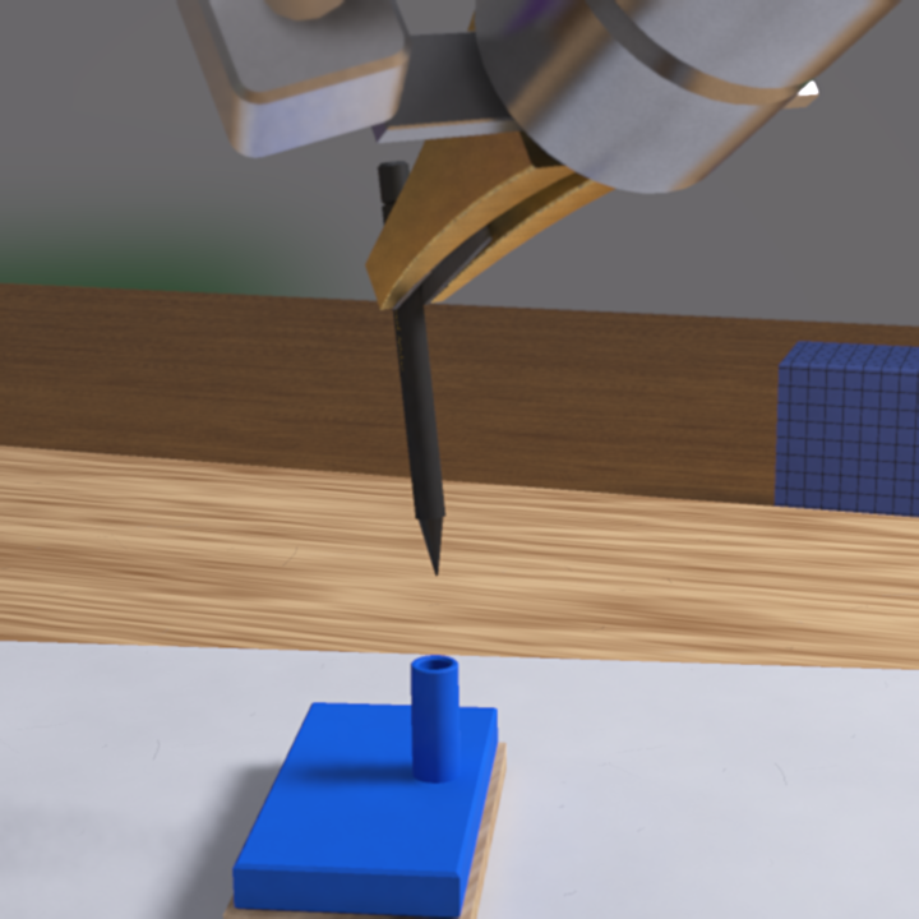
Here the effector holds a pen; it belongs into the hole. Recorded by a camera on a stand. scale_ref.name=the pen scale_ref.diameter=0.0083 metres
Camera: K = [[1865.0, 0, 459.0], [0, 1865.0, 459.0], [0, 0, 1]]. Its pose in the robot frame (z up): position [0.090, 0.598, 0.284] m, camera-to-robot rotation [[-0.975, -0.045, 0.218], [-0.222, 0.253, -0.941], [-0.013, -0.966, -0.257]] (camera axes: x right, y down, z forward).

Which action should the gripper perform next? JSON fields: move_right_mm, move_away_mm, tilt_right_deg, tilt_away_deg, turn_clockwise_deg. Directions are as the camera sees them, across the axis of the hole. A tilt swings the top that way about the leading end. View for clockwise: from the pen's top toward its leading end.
{"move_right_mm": -1.1, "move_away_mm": 0.7, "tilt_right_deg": 5, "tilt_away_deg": -8, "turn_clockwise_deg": 0}
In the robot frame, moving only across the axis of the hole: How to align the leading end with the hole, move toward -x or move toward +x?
+x
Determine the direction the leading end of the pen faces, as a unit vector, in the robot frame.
[-0.12, 0.12, -0.99]
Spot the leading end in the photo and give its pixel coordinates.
[436, 575]
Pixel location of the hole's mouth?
[434, 663]
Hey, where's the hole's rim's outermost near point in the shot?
[434, 669]
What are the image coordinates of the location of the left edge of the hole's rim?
[418, 663]
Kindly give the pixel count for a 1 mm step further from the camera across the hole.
1.3
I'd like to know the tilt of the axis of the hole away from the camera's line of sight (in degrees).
68.9°
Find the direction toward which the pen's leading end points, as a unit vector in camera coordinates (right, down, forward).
[0.10, 0.99, 0.12]
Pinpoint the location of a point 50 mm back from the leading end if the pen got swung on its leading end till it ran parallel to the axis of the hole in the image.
[433, 393]
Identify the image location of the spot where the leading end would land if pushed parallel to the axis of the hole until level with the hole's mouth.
[438, 663]
